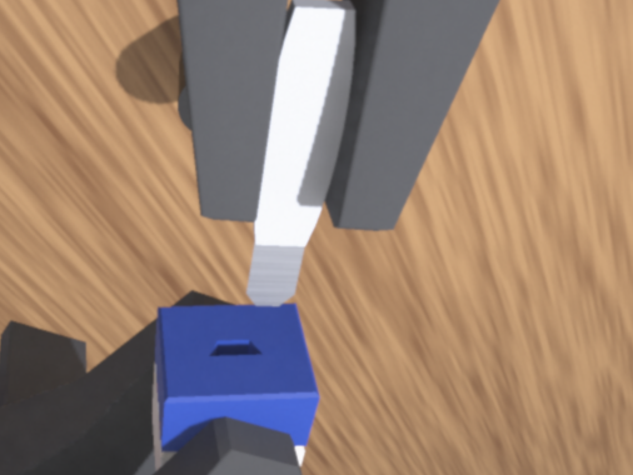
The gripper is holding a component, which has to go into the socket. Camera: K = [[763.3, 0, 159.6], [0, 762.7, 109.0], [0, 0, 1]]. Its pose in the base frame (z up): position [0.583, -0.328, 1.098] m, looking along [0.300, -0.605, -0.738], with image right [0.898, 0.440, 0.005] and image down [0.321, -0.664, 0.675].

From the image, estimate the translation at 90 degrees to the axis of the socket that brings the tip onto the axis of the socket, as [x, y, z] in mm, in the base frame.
[-2.6, -1.1, 0.4]
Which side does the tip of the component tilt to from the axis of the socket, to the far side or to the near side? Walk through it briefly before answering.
If it were straight, the component would be seen about 40° from end-on
It's seen about 45° from end-on
Its rear end leans 45 - 40 = 5° to the far side, so its tip points to the near side
Answer: Near side
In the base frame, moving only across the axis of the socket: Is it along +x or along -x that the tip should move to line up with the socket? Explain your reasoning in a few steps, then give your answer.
Move right ≈ -2.6 mm, along [0.88, 0.42, 0.24]
Move to the far side ≈ -1.0 mm, along [0.25, 0.01, -0.97]
x: -2.6 × 0.88 + -1.0 × 0.25 = -2.5 mm
Answer: -x
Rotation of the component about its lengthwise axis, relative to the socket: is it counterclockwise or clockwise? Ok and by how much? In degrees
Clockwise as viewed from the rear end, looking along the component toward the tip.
3 degrees clockwise
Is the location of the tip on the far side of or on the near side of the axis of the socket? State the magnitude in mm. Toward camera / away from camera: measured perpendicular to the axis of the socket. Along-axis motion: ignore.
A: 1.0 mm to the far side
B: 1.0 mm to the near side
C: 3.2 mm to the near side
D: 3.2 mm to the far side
A
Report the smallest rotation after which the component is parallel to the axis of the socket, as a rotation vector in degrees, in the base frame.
[4, 2, 1]
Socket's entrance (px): x=234, y=347
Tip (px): x=266, y=303
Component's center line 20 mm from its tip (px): x=294, y=153
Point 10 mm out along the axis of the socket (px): x=243, y=290
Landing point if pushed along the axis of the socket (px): x=259, y=345
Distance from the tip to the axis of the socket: 2.8 mm
